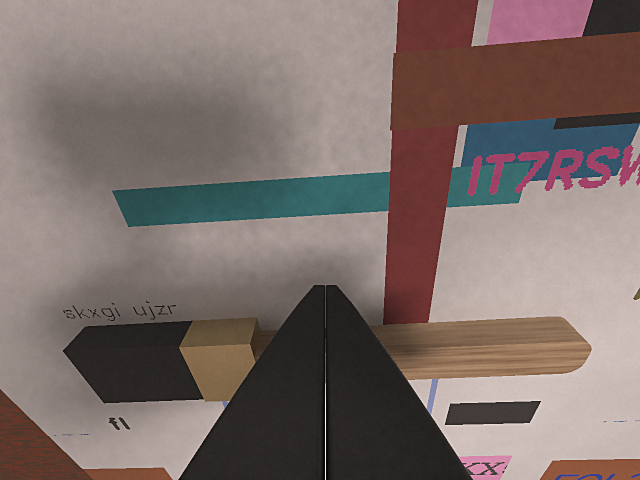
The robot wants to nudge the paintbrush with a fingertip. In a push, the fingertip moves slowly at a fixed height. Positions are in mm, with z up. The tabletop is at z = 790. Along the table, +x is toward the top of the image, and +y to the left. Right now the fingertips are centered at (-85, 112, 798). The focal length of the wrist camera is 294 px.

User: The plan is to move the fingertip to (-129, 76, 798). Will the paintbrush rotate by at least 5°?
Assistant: Yes

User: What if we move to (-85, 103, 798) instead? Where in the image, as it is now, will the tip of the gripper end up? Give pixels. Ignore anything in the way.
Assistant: (353, 293)

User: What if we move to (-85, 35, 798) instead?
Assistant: (559, 295)

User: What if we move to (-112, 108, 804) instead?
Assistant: (335, 361)
